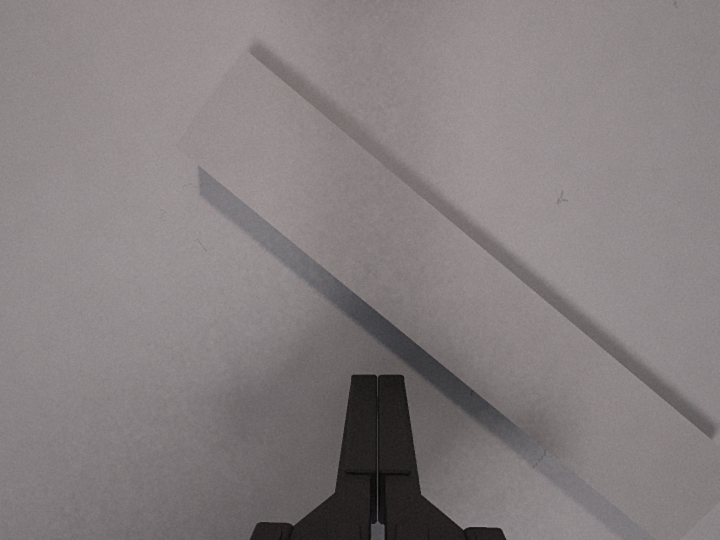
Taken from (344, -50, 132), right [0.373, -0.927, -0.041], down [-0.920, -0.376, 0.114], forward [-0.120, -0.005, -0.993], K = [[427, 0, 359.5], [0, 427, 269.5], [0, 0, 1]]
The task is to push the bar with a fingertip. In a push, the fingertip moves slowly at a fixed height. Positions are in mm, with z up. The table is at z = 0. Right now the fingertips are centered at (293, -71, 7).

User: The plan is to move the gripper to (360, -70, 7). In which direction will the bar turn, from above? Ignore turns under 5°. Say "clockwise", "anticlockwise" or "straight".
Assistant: clockwise

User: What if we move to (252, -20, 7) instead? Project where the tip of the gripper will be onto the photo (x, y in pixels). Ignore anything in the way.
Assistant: (179, 456)

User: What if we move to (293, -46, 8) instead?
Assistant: (300, 371)
